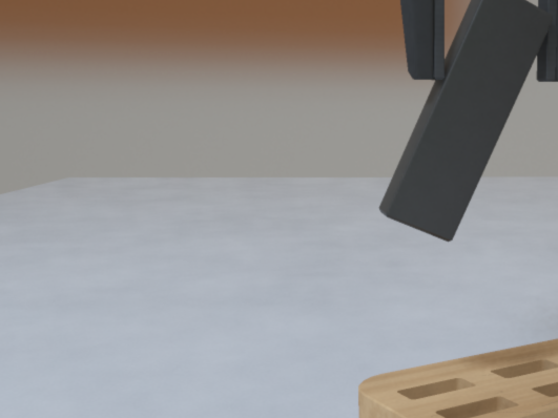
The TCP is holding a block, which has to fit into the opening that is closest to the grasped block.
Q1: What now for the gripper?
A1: Tilt the block's back end 24° left and 3° to the near side, pivoting on its bottom. Twist it 13° counterclockwise, as seen from its back end. Shift the block 5.0 mm right and 1.0 mm to the far side. Then guide it straight in.
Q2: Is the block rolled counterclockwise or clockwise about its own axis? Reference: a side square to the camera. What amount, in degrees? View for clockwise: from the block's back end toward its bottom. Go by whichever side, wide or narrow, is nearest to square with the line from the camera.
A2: counterclockwise, 22°
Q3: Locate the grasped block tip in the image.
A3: (414, 227)
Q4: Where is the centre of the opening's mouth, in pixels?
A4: (436, 388)
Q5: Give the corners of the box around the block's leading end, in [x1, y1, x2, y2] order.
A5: [380, 212, 448, 242]
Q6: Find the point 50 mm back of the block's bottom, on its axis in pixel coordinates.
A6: (507, 19)
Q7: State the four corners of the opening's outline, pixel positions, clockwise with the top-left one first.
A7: (395, 391), (459, 377), (477, 385), (412, 400)
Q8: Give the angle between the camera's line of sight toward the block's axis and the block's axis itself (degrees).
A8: 85°
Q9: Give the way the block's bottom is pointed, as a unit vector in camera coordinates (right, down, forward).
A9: [-0.42, 0.90, 0.11]
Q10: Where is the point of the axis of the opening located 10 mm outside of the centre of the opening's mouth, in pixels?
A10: (436, 347)
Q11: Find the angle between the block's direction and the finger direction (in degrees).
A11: 24°
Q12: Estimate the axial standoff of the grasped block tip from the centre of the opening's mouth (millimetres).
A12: 38.5 mm
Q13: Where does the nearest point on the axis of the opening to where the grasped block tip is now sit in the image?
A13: (436, 226)
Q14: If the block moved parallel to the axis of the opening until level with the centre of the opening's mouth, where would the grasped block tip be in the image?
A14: (415, 390)
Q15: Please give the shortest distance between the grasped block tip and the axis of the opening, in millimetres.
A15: 5.1 mm
